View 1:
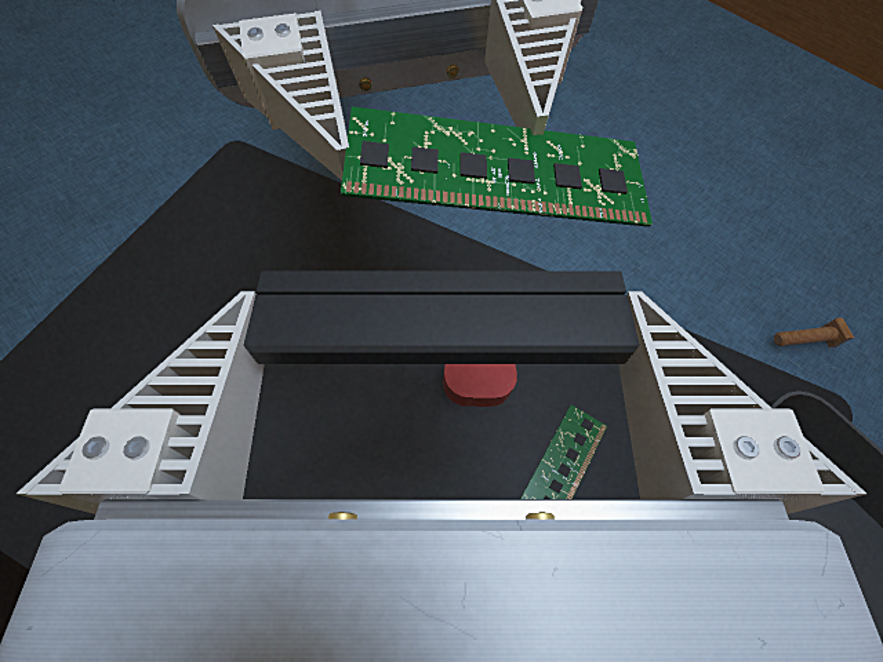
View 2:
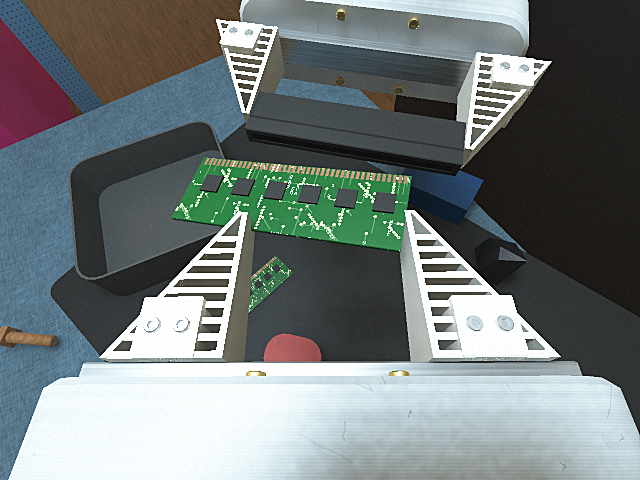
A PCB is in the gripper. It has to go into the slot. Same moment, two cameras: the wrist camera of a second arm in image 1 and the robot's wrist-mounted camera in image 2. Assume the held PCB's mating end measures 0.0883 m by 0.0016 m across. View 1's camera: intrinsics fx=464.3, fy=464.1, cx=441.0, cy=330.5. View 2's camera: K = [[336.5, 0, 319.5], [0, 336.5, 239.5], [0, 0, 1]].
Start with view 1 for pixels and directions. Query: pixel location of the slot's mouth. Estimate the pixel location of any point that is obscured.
(441, 279)

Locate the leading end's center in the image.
(502, 210)

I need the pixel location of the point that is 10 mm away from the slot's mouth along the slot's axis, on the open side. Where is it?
(441, 251)

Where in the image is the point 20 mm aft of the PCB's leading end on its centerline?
(499, 156)

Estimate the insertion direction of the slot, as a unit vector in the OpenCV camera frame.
[0.00, 0.86, -0.50]

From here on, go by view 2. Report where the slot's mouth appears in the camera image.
(348, 152)

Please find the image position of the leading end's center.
(300, 167)

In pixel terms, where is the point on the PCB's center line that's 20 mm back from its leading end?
(286, 206)

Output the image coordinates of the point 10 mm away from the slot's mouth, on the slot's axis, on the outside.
(344, 170)

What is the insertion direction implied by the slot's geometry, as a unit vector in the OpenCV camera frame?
[0.23, -0.90, 0.38]

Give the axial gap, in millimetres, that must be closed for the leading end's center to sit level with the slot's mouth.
17.5 mm

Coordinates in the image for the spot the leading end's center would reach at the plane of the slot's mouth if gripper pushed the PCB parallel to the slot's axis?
(310, 133)

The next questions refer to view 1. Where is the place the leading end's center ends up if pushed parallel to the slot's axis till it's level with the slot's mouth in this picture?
(506, 260)

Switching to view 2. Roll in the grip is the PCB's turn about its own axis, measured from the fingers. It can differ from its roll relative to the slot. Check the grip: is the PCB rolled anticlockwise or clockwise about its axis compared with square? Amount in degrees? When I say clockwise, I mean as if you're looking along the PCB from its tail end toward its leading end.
7 degrees anticlockwise

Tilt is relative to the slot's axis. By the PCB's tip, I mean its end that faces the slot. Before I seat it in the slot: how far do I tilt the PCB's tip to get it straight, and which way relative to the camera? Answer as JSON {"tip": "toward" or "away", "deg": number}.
{"tip": "toward", "deg": 6}

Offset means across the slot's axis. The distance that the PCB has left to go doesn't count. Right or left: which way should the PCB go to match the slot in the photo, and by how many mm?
Right, 18.1 mm

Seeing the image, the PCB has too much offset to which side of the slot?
The left

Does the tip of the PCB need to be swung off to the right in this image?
No.

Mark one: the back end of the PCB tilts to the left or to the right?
left

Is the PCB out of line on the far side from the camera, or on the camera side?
On the camera side, 5.2 mm.

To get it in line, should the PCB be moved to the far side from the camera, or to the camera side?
To the far side from the camera, 5.2 mm.

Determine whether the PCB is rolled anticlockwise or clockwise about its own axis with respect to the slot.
Anticlockwise

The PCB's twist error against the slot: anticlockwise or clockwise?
The twist error is anticlockwise.

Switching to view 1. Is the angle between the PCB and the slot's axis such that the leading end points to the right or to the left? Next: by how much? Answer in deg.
1 degree left
